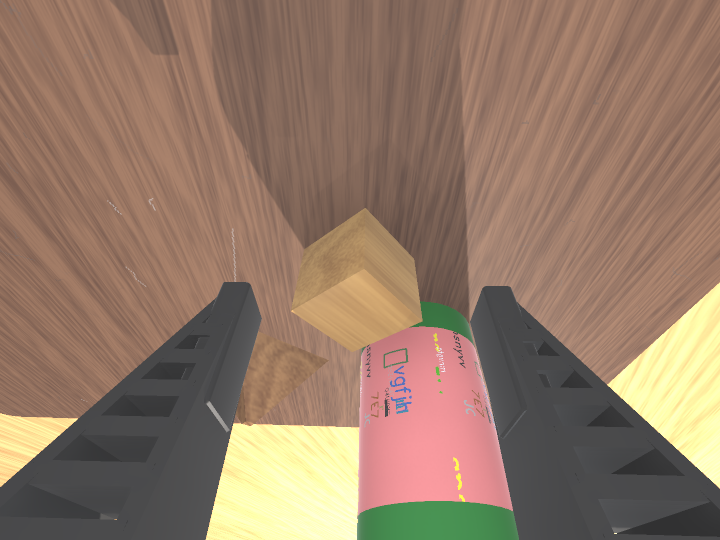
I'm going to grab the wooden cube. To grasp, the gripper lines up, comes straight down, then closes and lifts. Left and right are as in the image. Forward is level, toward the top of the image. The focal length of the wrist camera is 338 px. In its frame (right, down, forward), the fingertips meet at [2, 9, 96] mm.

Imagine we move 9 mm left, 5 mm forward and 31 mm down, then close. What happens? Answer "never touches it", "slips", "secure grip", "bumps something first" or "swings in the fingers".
slips

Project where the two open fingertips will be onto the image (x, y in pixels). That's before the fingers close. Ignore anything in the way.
[249, 220] and [431, 222]

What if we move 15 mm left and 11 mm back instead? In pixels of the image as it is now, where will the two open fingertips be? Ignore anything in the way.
[217, 323] and [418, 326]

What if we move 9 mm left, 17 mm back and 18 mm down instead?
[254, 294] and [427, 296]

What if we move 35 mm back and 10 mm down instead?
[283, 342] and [447, 345]

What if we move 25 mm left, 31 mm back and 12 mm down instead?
[217, 330] and [382, 333]
